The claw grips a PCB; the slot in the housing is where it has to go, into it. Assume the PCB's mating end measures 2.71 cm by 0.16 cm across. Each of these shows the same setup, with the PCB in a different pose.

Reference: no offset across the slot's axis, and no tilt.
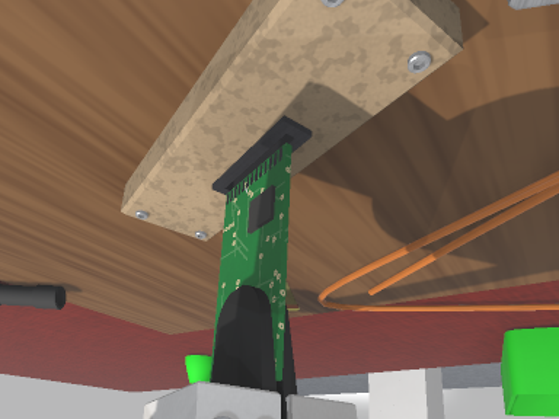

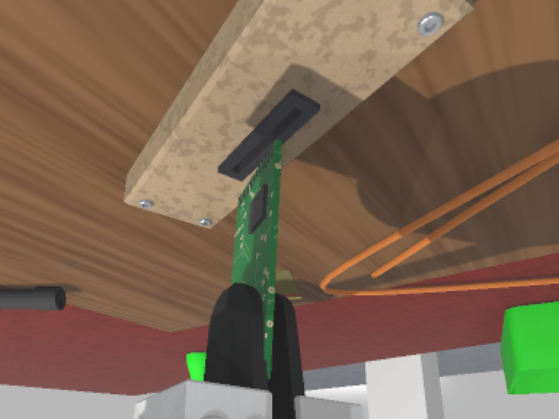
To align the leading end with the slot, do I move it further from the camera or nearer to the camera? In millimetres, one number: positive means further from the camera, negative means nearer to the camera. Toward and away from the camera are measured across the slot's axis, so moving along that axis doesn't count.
-2.8
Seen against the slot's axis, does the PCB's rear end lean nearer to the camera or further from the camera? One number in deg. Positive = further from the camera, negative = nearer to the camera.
0
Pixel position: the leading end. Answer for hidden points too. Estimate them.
(257, 172)
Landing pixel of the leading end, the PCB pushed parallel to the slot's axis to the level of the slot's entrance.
(257, 151)
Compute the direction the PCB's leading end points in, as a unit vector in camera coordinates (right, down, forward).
[0.06, -0.95, 0.29]
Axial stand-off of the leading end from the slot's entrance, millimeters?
6.3 mm

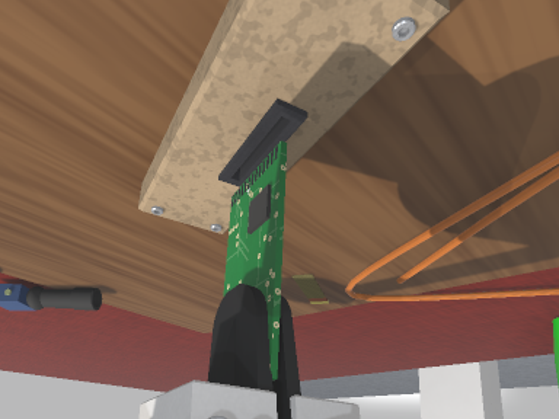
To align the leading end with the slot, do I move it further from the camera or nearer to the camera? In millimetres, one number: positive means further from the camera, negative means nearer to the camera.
0.0
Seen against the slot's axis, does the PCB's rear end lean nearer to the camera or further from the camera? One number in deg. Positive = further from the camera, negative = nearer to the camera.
0
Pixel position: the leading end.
(256, 171)
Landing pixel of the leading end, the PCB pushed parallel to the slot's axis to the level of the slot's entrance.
(257, 152)
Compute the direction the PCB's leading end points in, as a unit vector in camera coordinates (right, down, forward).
[0.06, -0.95, 0.29]
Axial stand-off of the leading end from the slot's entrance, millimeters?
5.9 mm

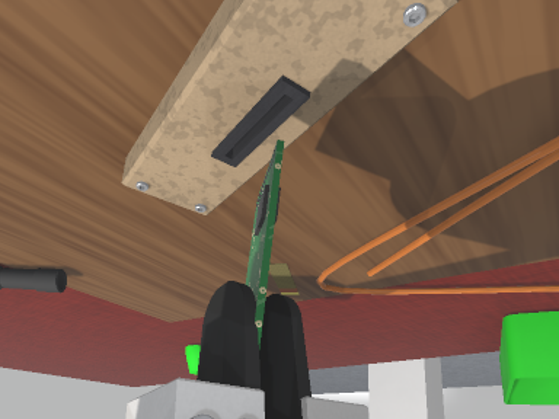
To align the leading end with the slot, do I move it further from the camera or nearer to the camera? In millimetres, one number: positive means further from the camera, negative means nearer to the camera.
-1.9
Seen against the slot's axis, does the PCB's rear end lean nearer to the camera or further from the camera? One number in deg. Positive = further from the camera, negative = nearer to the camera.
0
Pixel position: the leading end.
(269, 173)
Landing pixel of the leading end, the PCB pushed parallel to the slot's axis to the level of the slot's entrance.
(271, 136)
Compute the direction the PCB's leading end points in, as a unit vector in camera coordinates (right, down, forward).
[0.12, -0.95, 0.29]
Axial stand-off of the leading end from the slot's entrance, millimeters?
11.5 mm

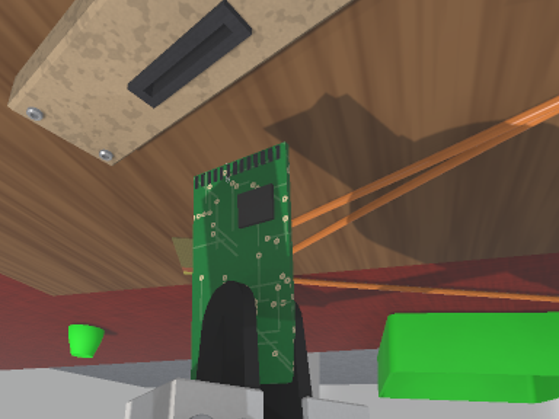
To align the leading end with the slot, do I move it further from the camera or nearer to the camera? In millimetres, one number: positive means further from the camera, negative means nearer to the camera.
-11.5
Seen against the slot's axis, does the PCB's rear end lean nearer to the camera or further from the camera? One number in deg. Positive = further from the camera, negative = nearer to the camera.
4
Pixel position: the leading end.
(238, 161)
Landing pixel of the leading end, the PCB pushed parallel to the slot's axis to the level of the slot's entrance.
(242, 112)
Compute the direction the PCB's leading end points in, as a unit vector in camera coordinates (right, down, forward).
[-0.01, -0.98, 0.21]
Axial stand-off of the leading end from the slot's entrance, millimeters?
14.7 mm

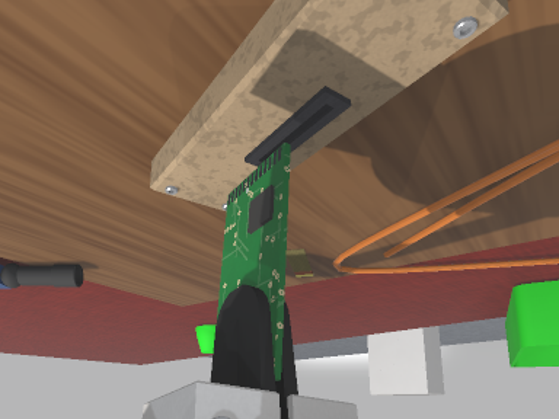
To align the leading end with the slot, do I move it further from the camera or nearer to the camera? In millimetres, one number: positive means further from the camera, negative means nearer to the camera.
0.7
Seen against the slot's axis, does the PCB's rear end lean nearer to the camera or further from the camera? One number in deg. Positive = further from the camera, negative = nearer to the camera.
-5
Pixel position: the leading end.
(256, 171)
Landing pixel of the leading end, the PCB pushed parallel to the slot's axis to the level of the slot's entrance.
(256, 136)
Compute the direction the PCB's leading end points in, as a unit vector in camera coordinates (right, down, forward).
[0.06, -0.95, 0.29]
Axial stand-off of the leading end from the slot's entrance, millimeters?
10.2 mm
